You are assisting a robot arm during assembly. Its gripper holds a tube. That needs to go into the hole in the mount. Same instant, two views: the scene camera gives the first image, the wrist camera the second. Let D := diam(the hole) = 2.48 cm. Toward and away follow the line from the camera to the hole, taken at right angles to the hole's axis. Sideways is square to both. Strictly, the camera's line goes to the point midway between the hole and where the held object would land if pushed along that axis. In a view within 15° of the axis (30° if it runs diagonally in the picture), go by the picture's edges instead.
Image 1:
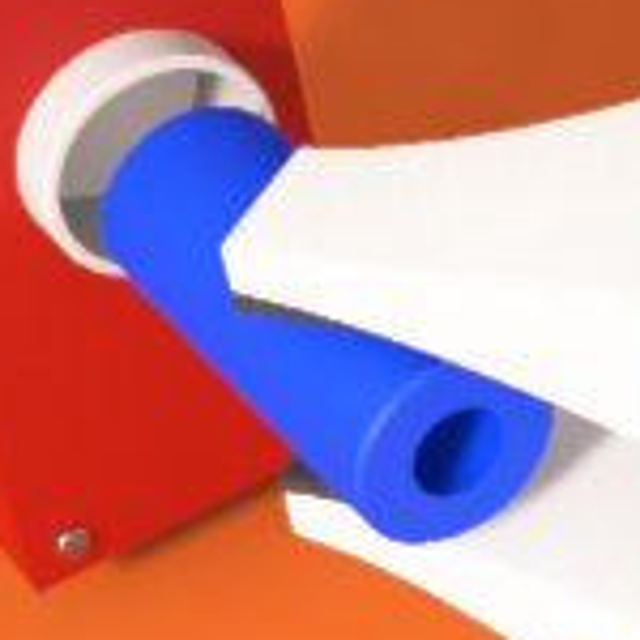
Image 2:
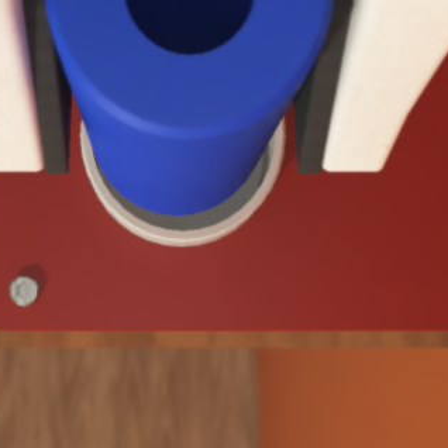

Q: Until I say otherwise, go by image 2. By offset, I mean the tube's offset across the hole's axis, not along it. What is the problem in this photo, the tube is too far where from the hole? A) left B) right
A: A
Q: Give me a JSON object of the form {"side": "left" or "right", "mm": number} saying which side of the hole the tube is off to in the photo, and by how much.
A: {"side": "left", "mm": 1}
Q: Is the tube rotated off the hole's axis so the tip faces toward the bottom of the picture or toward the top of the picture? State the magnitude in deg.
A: 0 degrees
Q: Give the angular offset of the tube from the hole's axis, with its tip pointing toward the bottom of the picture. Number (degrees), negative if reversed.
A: 0
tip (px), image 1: [198, 197]
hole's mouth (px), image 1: [164, 169]
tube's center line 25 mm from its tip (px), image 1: [310, 307]
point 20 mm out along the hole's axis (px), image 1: [251, 253]
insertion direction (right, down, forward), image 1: [-0.65, -0.46, 0.60]
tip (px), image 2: [177, 123]
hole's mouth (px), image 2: [183, 135]
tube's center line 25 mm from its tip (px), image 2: [181, 76]
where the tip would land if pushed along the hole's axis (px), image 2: [176, 135]
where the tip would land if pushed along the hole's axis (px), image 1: [162, 162]
